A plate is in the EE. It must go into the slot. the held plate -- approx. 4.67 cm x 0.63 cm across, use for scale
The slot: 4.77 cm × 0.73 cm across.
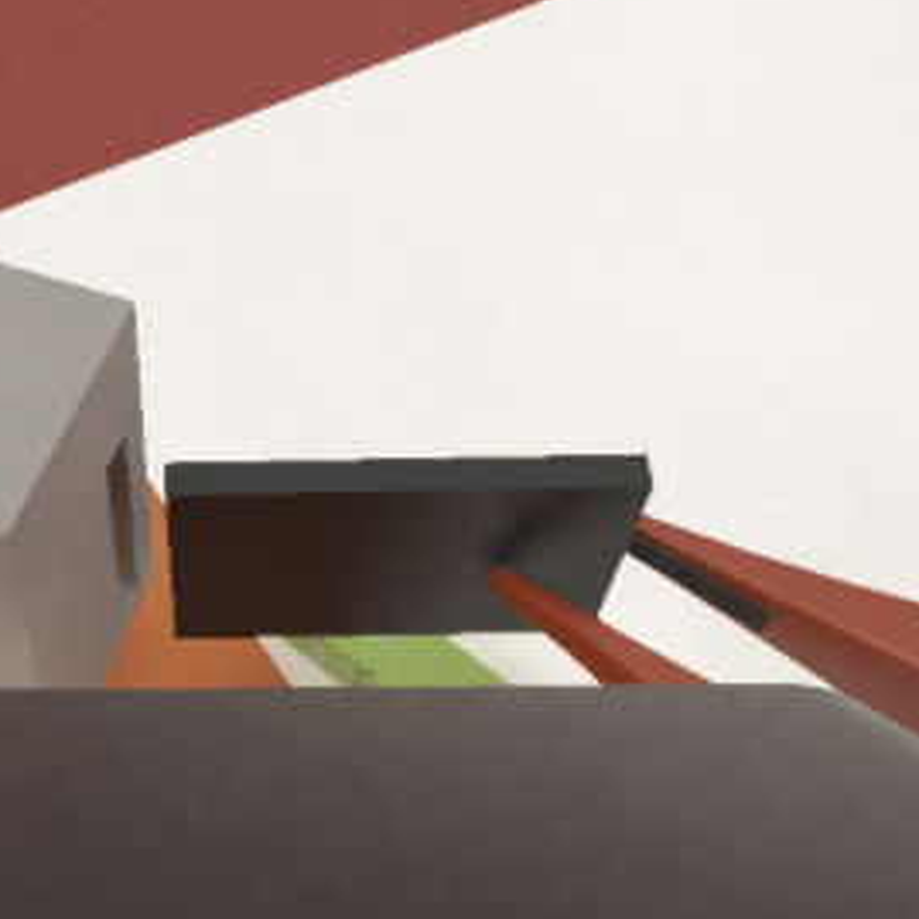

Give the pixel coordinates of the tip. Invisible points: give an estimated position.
(170, 557)
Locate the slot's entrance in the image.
(124, 533)
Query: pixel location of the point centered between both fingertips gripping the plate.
(526, 533)
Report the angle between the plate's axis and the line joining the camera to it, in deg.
88.1°
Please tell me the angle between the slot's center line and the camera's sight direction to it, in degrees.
75.4°
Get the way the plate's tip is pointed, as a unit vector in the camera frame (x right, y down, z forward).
[-1.00, 0.02, 0.01]
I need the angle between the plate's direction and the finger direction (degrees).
38.5°
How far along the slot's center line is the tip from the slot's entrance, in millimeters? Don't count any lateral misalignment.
8.9 mm
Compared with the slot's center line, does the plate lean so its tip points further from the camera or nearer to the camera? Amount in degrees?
Nearer, 10.7°
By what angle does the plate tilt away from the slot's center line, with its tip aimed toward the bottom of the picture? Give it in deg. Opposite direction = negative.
19.1
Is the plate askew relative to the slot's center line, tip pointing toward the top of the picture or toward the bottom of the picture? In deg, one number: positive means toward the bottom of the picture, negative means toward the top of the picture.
19.1
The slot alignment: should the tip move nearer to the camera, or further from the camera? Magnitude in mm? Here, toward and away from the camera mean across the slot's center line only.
Unclear from this view: probably between 2.0 mm nearer and 8.0 mm further. I'd look again from closer, or from another side.
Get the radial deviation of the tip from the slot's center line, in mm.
1.5 mm
